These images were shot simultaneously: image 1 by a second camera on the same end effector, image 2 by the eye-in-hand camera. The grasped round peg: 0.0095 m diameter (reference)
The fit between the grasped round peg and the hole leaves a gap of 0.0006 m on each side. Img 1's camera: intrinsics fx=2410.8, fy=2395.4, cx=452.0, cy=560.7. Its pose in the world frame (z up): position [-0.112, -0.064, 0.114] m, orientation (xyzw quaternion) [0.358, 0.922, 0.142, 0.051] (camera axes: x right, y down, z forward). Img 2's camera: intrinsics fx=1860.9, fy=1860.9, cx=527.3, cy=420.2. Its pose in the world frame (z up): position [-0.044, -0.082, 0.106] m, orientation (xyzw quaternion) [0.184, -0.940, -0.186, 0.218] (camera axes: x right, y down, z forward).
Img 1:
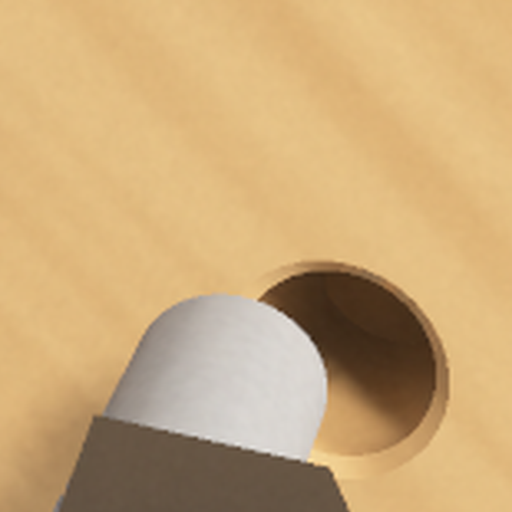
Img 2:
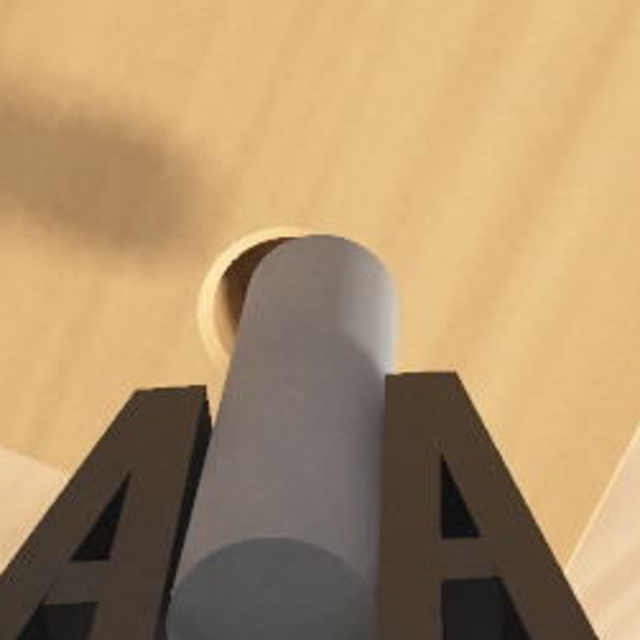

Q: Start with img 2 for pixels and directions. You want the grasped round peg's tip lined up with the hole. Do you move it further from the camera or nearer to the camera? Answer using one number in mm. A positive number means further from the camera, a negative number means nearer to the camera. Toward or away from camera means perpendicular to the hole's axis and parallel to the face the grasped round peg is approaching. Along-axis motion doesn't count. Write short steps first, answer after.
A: Img 2: leading end at (322, 305), hole at (290, 316)
Img 1: leading end at (230, 382), hole at (332, 372)
Let g be the gap along the axis, d the offset away from img 2's camera, and s the offset to the right in img 2
s ≈ 1.9 mm
In img 2 it looks -1.1 mm out along the axis: 0.28 g + 0.96 d - 0.03 s = -1.1
In img 1 it looks 3.0 mm out along the axis: 0.49 g + 0.04 d - 0.87 s = 3.0
Solving: g = 9.8 mm, d = -4.0 mm
=> 4.0
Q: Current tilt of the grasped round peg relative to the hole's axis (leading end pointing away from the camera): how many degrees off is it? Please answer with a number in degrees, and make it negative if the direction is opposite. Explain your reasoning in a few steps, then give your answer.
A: If it were straight, the grasped round peg would be seen about 16° from end-on
It's seen about 22° from end-on
Its rear end leans 22 - 16 = 6° further from the camera, so its leading end points nearer to the camera
=> -6
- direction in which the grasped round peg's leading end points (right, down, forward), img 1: [0.13, -0.54, 0.83]
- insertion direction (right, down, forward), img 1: [0.22, -0.48, 0.85]
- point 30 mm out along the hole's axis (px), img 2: (259, 471)
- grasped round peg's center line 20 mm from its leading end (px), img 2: (301, 446)
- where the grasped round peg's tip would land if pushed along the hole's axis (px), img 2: (328, 266)
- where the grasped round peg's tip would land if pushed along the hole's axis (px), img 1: (287, 302)
